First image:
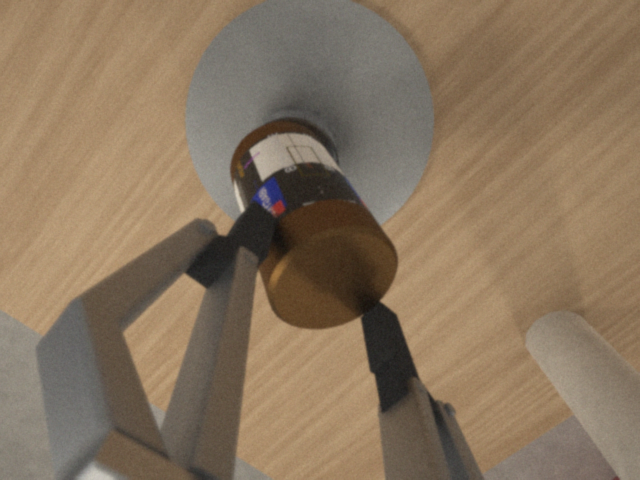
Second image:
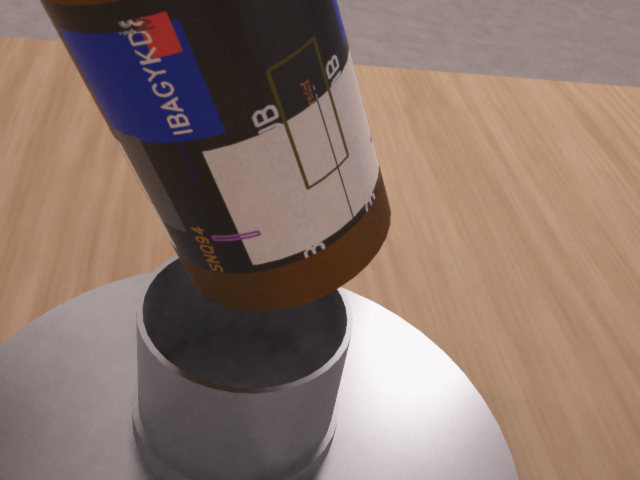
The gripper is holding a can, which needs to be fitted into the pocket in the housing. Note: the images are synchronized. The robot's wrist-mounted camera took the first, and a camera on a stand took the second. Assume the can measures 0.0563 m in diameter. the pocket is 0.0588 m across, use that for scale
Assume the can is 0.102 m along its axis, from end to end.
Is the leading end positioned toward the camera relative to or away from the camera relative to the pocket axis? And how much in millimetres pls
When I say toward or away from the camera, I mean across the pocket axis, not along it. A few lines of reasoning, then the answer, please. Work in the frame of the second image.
The second image: leading end at (288, 236), pocket at (246, 308)
The first image: leading end at (278, 166), pocket at (291, 166)
Let g be the gap along the axis, d the offset away from the second image's camera, and s the offset to the right in the second image
s ≈ 9.1 mm
In the second image it looks 20.1 mm out along the axis: 0.72 g + 0.7 d - 0.02 s = 20.1
In the first image it looks -7.5 mm across the axis (right is positive): -0.63 d - 0.78 s = -7.5
Solving: g = 27.5 mm, d = 0.6 mm
Final answer: away, 0.6 mm
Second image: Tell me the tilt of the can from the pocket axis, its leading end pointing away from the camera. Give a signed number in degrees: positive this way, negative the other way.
4
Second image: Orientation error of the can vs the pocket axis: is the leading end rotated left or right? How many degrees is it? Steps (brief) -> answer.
Leading end at (288, 236)
50 mm back along its center line: (225, 75)
If it were straight, that would be at (313, 64)
The difference has a component of 85.8 px left
At about 4.47 px/mm, that's 85.8 / 4.47 = 19.2 mm
Its back end leans asin(19.2 / 50) = 23° that way, so its leading end points right
Final answer: right, 23°
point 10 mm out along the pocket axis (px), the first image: (290, 170)
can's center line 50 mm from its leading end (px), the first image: (301, 213)
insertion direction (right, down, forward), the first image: [-0.01, -0.40, 0.92]
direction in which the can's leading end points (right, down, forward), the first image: [-0.31, -0.60, 0.74]
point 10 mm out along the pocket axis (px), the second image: (249, 282)
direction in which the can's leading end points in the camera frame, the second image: [0.25, 0.72, 0.65]
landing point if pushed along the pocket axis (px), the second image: (278, 310)
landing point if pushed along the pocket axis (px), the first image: (281, 156)
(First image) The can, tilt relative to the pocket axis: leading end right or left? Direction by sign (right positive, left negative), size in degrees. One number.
-17
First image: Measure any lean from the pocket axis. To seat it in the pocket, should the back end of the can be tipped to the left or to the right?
left
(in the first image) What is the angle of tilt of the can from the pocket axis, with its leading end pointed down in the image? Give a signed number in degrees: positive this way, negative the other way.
-15
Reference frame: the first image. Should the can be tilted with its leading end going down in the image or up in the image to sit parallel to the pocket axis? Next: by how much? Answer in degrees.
down, 15°
